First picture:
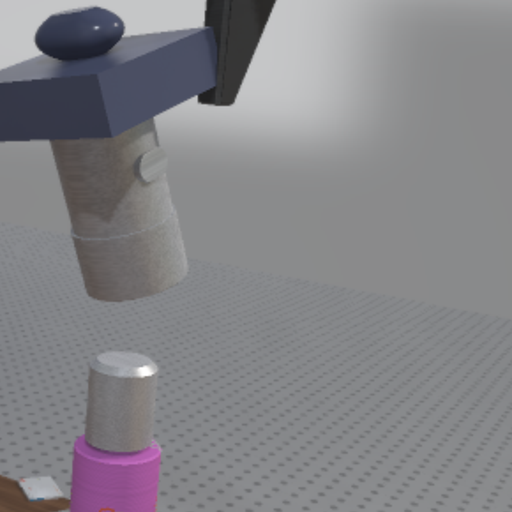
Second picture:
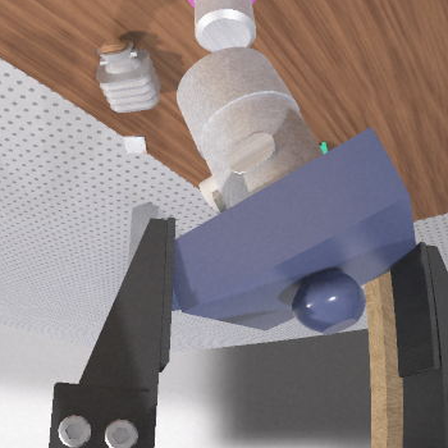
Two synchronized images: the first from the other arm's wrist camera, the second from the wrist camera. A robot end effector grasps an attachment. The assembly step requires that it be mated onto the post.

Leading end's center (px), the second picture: (225, 86)
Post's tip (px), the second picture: (226, 36)
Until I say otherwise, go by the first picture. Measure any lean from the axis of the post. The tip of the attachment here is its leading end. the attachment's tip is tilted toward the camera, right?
no
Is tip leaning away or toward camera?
away
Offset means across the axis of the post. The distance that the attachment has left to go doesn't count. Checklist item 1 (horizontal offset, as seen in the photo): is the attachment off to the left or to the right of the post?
Right
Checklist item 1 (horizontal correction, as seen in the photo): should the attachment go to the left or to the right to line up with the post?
Left
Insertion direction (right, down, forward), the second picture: [0.06, -0.94, 0.35]
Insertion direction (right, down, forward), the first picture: [-0.09, 0.96, 0.25]
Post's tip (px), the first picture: (124, 359)
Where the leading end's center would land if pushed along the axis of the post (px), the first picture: (130, 360)
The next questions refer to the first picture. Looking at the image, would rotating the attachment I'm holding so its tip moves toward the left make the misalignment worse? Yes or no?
No
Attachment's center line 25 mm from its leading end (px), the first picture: (116, 193)
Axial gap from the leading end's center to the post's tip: 24 mm
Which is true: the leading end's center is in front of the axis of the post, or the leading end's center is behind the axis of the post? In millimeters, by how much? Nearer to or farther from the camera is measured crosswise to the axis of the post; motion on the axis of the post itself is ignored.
1 mm in front
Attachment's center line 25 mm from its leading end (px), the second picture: (260, 152)
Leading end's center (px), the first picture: (137, 279)
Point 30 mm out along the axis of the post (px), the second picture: (231, 106)
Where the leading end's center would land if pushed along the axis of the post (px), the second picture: (221, 33)
